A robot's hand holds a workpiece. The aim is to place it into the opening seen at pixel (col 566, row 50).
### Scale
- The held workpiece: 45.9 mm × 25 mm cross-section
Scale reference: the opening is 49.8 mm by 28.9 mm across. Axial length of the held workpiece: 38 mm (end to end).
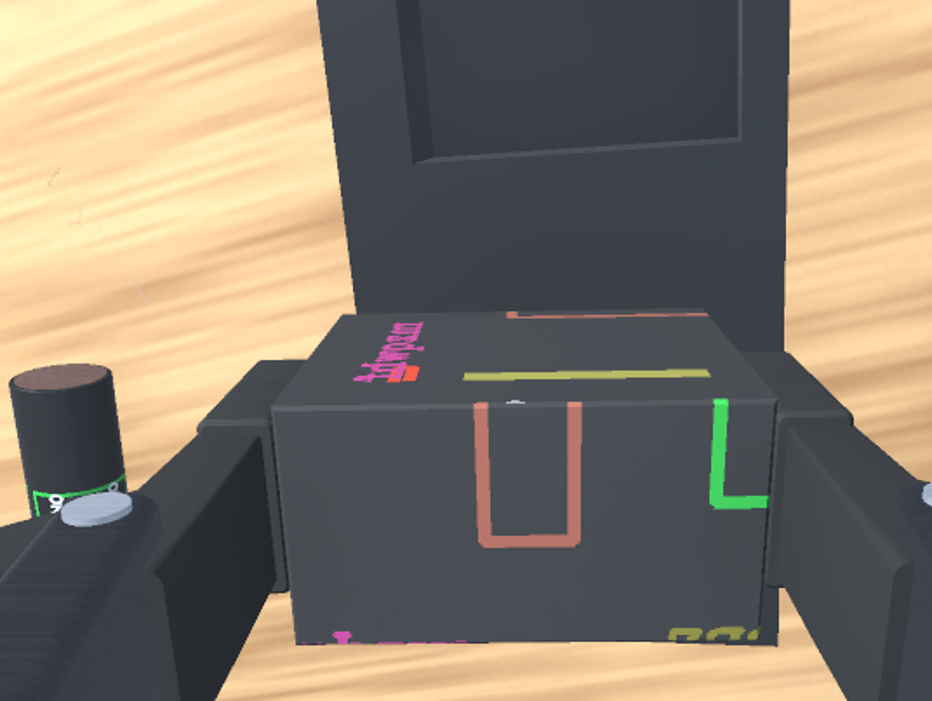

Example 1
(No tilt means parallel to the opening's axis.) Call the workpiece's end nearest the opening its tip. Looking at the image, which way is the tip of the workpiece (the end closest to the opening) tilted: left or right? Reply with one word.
left
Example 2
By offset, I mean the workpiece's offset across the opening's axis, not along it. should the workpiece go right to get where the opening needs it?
yes
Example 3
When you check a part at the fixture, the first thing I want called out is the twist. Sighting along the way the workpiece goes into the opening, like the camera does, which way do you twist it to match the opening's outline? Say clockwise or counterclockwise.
counterclockwise
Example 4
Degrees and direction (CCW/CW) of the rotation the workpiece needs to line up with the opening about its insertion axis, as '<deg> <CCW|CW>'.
3.2 CCW
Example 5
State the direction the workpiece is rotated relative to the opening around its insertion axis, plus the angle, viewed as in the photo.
clockwise, 3.2°
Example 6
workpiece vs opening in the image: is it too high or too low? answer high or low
low
